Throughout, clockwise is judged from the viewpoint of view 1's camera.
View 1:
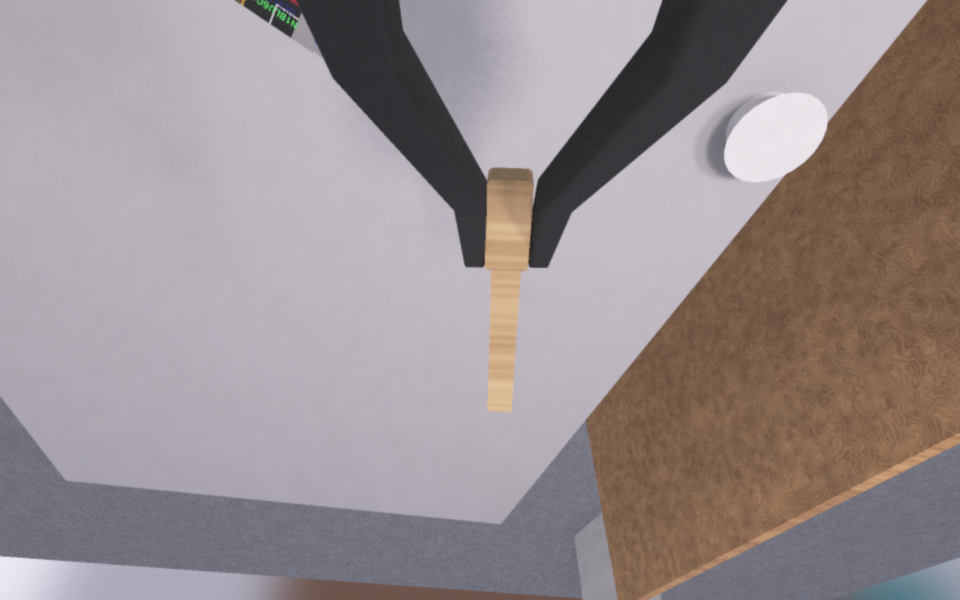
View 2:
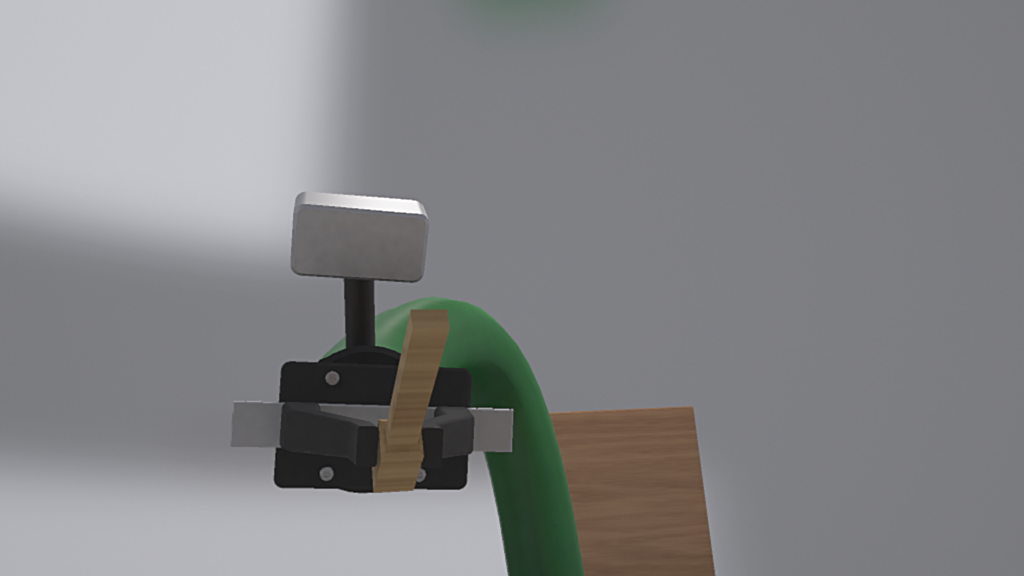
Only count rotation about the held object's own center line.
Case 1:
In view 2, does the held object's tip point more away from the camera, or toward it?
toward
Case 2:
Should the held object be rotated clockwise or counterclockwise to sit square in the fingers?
counterclockwise
